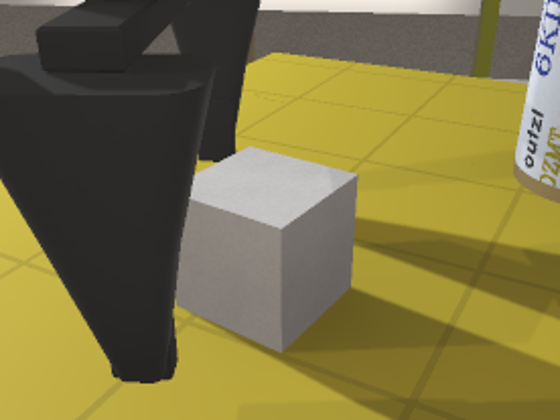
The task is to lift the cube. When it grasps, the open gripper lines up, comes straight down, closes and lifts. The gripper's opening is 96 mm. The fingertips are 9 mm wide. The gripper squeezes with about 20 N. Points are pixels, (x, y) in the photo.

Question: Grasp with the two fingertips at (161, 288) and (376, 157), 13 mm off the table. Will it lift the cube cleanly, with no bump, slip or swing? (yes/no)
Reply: yes
